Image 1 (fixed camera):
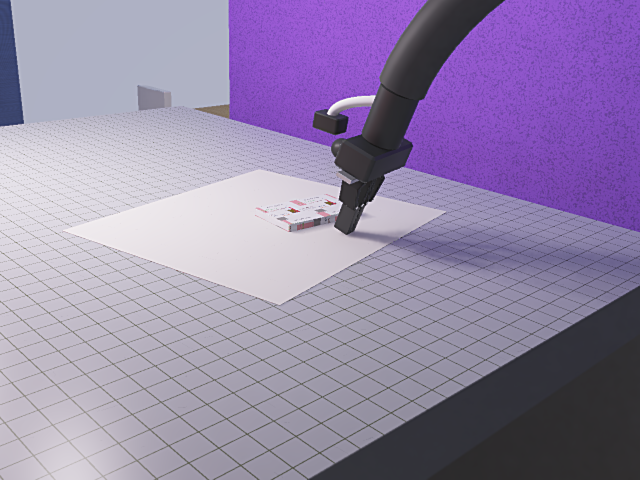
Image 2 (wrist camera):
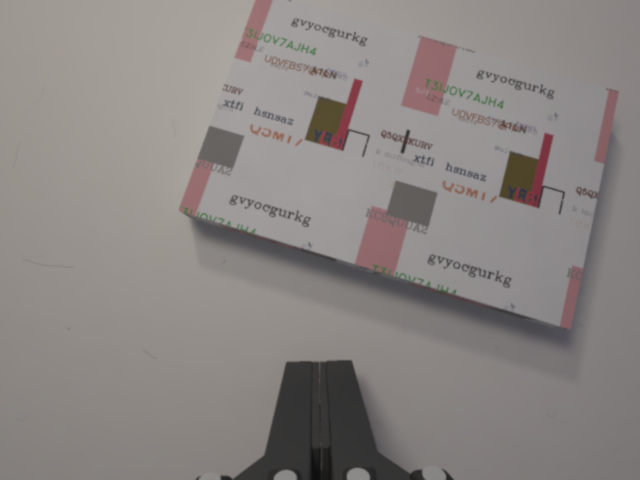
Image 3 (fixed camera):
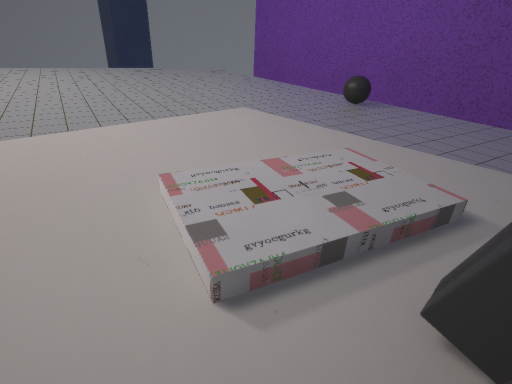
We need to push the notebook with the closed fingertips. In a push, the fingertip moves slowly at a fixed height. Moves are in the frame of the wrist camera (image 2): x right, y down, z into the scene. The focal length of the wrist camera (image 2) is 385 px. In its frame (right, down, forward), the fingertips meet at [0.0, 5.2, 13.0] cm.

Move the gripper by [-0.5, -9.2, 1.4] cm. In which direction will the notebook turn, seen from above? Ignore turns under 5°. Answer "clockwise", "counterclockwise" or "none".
clockwise

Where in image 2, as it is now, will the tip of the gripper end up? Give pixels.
[306, 130]

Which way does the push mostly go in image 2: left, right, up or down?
up
